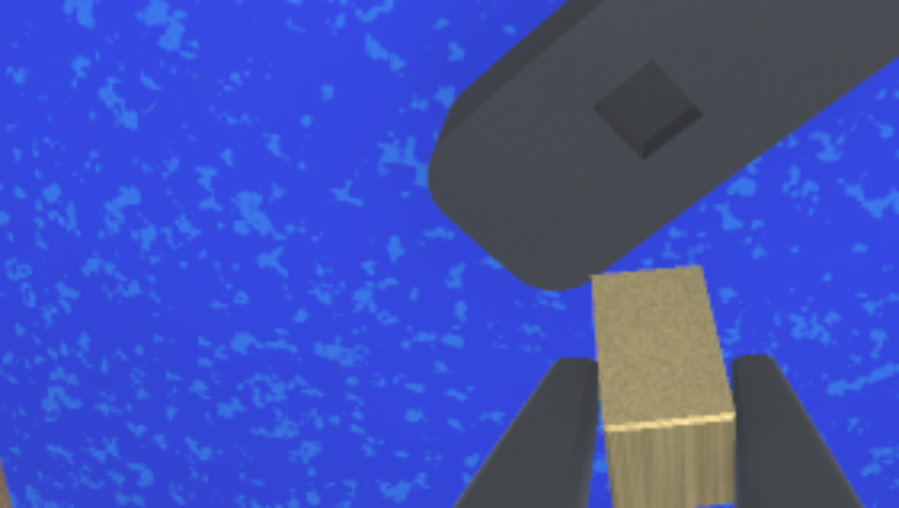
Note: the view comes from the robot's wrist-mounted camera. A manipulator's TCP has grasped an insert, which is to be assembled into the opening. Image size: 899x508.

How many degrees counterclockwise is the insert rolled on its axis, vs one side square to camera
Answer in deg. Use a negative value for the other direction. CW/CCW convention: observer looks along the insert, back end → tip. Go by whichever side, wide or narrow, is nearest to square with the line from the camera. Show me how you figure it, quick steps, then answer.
Across its tip, its midline runs from (598, 316) to (697, 307)
Square to the camera, that would run from (599, 319) to (697, 304)
So it's rolled about 4° clockwise
Answer: -4

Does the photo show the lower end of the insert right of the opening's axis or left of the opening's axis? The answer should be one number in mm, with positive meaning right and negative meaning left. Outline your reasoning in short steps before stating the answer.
Tip at (648, 312), opening at (647, 111)
Gap along the axis ≈ 63.2 mm
Pushed straight in, it lands at (643, 104)
Its miss has a component of 3.9 px left
Scale that way ≈ 5.64 px/mm
Offset = 3.9 / 5.64 = 0.7 mm
Answer: -0.7

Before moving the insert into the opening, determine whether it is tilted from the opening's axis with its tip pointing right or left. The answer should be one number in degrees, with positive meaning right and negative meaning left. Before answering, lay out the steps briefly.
Tip at (648, 312)
20 mm back along its center line: (664, 420)
If it were straight, that would be at (651, 419)
The difference has a component of 13.0 px right
At about 9.18 px/mm, that's 13.0 / 9.18 = 1.4 mm
Its back end leans asin(1.4 / 20) = 4° that way, so its tip points left
Answer: -4
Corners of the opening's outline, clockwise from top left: (591, 107), (652, 59), (703, 114), (643, 160)
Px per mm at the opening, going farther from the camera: 5.1
